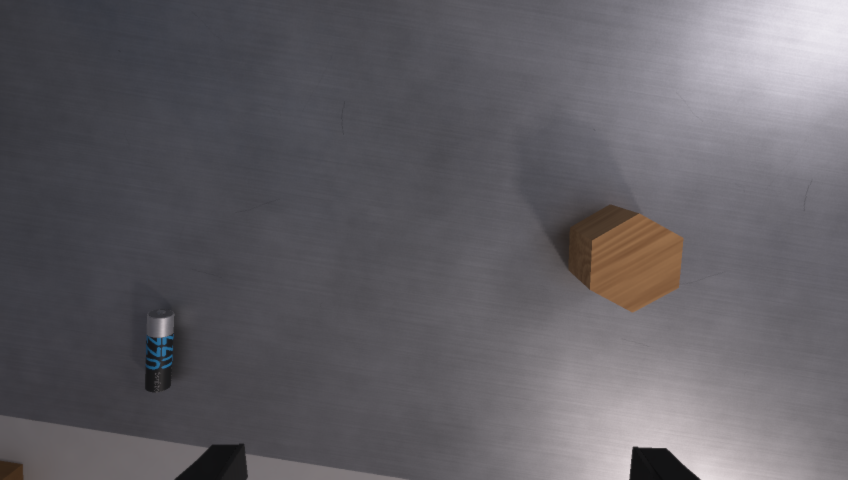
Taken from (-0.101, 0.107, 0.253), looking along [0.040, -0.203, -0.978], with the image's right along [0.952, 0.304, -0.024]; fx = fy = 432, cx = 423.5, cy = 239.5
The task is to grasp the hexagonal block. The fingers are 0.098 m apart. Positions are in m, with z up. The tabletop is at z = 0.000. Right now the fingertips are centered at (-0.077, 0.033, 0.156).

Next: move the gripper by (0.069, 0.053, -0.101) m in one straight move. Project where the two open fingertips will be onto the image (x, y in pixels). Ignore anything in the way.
(507, 256) and (720, 255)

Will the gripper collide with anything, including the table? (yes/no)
no
